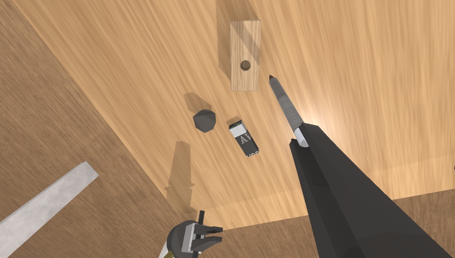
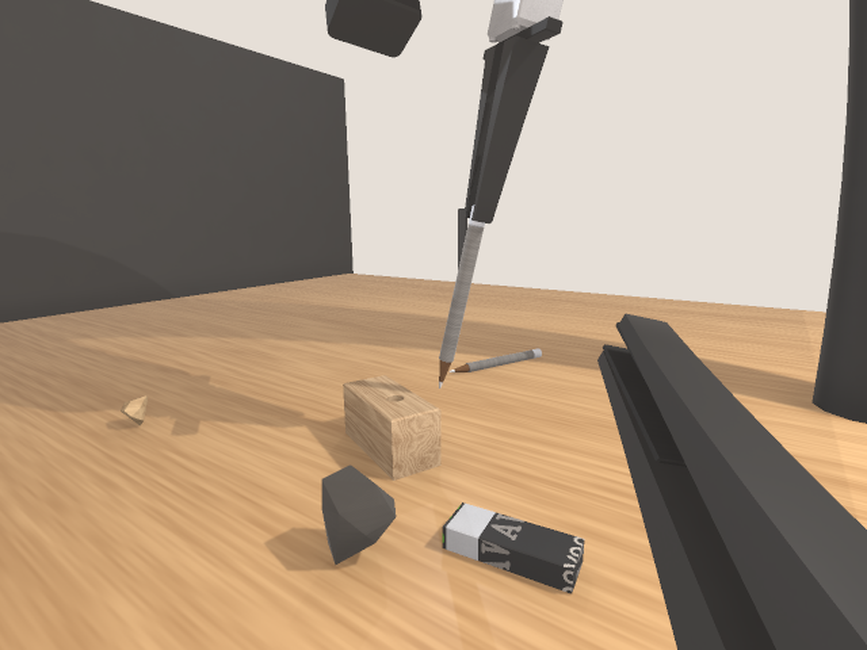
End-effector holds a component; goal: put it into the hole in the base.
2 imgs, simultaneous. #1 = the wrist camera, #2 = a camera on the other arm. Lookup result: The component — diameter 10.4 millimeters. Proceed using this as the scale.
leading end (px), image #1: (269, 74)
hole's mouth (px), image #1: (245, 65)
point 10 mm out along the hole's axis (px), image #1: (244, 66)
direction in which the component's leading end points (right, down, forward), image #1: [-0.01, -0.60, 0.80]
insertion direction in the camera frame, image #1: [0.13, -0.45, 0.88]
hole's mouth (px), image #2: (394, 398)
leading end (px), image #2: (439, 388)
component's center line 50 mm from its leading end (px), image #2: (454, 322)
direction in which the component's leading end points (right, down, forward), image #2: [-0.20, 0.94, 0.29]
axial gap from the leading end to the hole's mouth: 4 mm
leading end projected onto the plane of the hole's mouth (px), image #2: (439, 394)
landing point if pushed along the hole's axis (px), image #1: (269, 74)
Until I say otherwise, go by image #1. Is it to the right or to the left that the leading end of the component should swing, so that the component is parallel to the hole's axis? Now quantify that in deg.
right, 8.2°
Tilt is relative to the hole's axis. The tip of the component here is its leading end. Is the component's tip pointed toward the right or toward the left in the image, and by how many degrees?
Toward the left, 8.2°
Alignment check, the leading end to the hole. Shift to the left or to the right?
left
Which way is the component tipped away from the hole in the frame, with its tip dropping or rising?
rising
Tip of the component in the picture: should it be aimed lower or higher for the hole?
lower
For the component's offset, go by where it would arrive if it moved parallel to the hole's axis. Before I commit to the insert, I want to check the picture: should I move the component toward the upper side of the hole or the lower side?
Move it toward the upper side in the picture.
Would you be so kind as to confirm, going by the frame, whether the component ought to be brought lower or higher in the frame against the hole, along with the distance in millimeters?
Higher, 10 mm
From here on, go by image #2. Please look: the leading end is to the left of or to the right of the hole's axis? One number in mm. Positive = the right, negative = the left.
32
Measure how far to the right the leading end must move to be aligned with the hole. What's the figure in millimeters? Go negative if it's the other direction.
-32
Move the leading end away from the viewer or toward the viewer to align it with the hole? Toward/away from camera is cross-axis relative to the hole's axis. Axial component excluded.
toward
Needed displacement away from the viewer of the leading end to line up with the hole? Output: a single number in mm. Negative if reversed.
-6
